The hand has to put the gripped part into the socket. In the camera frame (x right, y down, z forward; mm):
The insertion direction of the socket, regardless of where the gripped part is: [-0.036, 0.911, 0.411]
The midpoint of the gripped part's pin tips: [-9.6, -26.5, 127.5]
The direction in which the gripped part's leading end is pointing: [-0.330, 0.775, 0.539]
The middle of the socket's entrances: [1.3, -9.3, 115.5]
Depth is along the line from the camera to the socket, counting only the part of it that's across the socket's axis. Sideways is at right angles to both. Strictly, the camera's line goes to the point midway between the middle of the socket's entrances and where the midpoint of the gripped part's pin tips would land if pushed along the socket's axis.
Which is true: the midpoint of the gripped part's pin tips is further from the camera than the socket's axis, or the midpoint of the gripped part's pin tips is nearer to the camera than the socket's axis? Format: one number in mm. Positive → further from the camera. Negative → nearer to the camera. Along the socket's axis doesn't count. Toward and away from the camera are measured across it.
18
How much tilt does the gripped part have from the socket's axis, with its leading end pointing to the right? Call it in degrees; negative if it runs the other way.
-17
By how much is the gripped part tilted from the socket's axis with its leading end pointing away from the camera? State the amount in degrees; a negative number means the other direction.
11
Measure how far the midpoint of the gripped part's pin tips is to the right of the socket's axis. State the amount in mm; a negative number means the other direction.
-11
